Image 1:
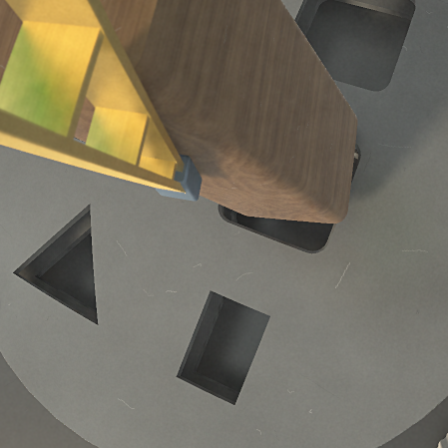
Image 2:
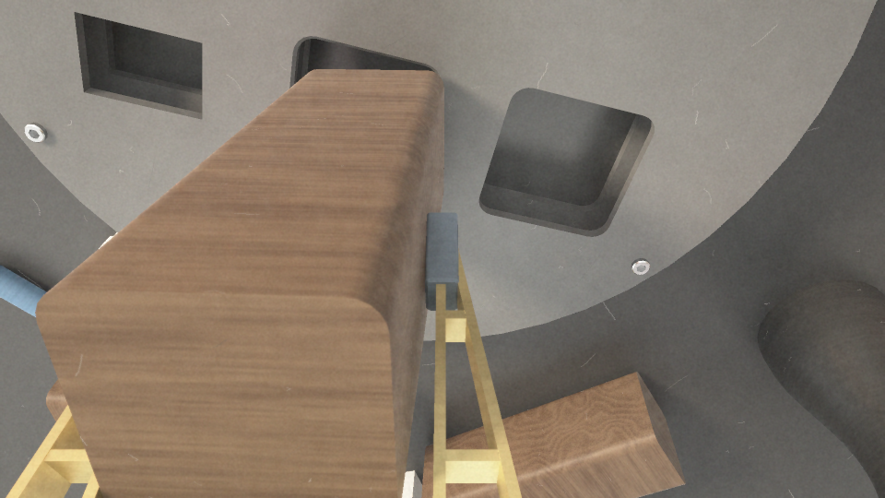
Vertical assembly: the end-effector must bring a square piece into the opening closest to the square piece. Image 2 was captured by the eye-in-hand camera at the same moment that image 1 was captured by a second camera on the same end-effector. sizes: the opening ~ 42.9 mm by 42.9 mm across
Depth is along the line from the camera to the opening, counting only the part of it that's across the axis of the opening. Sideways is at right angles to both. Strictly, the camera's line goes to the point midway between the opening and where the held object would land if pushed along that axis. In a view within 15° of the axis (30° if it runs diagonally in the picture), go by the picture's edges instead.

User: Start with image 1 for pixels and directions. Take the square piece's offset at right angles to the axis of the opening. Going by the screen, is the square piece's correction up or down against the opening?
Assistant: The correction is down on the screen.
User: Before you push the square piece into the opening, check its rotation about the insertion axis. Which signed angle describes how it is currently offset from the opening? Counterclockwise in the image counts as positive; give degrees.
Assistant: +14°
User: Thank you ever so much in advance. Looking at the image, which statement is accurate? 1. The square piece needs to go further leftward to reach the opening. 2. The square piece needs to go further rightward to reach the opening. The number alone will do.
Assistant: 1
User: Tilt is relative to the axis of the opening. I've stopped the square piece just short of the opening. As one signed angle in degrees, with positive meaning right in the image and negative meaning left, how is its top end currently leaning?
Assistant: -8°
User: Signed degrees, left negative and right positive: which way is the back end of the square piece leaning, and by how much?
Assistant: -8°
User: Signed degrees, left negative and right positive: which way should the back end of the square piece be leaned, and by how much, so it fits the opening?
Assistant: +8°
